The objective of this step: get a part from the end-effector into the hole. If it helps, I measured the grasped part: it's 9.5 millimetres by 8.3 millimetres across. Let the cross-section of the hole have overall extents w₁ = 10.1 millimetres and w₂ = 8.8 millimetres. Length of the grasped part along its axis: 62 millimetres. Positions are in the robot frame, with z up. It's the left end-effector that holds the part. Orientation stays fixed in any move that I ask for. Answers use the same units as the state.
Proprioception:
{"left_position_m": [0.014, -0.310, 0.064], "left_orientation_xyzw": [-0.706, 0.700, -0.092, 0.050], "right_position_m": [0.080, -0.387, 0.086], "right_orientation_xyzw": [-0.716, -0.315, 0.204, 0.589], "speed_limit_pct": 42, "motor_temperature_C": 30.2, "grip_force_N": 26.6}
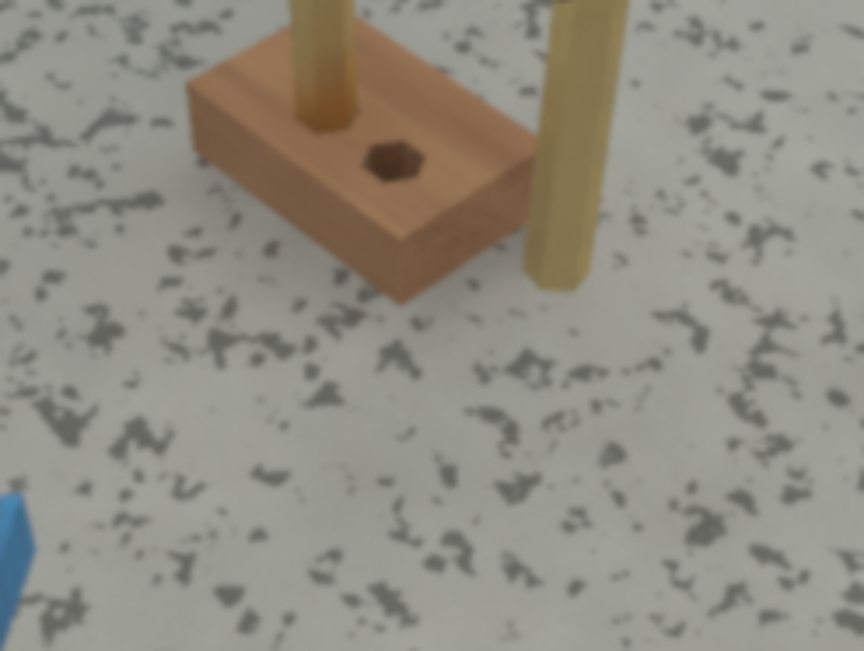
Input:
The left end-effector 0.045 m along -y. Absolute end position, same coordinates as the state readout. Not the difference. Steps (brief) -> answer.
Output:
Now at [0.014, -0.310, 0.064]
Move by [0.000, -0.045, 0.000]
x: 0.014 + 0.000 = 0.014
y: -0.310 - 0.045 = -0.355
z: 0.064 + 0.000 = 0.064
Answer: [0.014, -0.355, 0.064]
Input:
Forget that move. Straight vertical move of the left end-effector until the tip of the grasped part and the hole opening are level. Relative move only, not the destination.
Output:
[0.000, 0.000, -0.002]
